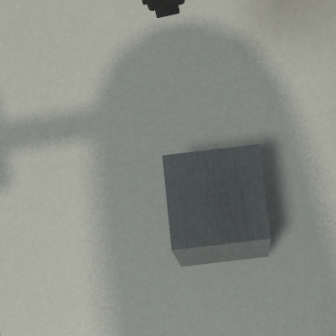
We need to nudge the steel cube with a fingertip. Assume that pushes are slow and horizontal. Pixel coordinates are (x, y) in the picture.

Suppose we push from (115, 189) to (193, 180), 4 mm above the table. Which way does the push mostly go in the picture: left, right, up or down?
right

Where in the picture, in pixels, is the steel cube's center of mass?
(217, 208)

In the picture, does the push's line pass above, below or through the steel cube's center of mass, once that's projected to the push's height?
Above it

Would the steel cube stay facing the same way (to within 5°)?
No.
